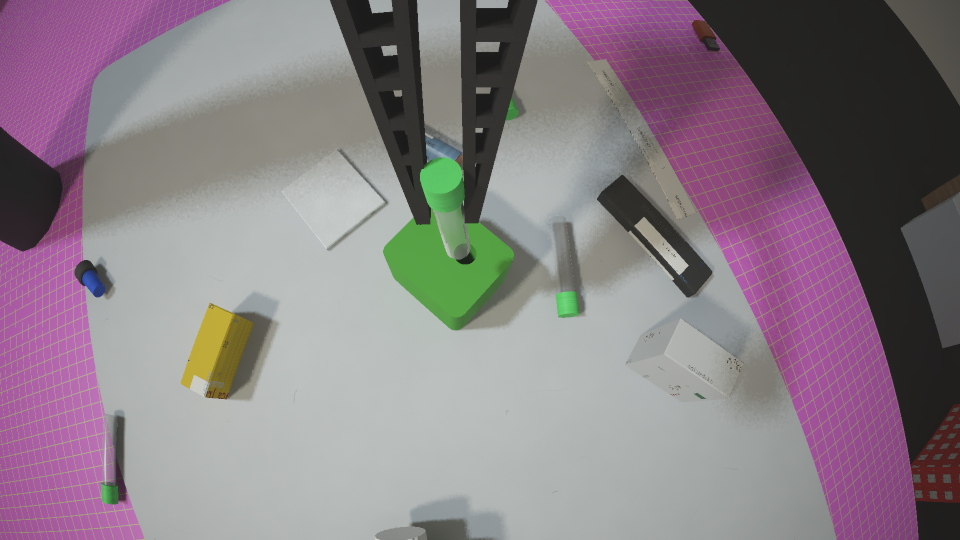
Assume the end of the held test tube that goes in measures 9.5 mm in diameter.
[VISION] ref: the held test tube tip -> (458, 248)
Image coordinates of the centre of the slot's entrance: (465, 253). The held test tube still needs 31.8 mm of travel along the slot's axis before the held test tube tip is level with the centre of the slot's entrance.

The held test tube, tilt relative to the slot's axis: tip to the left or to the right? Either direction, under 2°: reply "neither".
Right

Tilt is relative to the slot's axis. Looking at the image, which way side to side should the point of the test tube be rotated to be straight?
Left
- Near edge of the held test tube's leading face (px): (457, 259)

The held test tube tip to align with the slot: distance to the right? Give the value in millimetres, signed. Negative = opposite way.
3.1

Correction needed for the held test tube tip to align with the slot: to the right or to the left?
Right
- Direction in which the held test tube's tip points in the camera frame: [0.04, 0.31, 0.95]
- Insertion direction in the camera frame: [-0.06, 0.30, 0.95]
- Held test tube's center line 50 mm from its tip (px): (443, 184)

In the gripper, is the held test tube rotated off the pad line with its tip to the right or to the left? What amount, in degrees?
Right, 3°
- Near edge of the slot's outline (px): (464, 264)

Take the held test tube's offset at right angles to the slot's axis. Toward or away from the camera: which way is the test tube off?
Toward the camera
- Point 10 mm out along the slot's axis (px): (466, 246)
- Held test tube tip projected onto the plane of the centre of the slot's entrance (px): (457, 273)
